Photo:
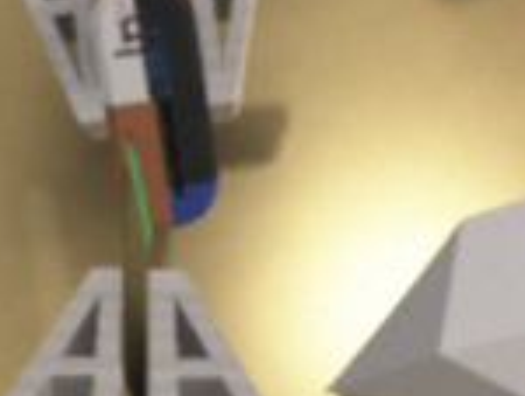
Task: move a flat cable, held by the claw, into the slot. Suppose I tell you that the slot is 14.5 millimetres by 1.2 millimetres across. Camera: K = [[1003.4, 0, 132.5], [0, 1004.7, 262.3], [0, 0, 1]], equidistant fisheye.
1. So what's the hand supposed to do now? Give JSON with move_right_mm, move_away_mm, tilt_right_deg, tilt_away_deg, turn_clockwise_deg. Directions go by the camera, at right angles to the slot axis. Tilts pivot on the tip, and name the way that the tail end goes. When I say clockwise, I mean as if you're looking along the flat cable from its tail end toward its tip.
{"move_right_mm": 4.5, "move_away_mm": -3.3, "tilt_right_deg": -2, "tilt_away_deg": -9, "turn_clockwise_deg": 2}

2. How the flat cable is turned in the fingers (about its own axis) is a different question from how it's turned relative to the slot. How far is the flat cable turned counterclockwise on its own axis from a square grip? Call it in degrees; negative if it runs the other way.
12
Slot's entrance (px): x=172, y=149
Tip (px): x=139, y=171
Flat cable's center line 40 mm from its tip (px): x=136, y=340
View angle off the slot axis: 17°
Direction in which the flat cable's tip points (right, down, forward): [0.01, -0.55, 0.84]
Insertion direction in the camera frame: [0.04, -0.40, 0.91]
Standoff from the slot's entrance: 1.3 mm
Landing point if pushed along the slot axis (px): x=139, y=169
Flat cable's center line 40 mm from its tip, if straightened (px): x=125, y=290
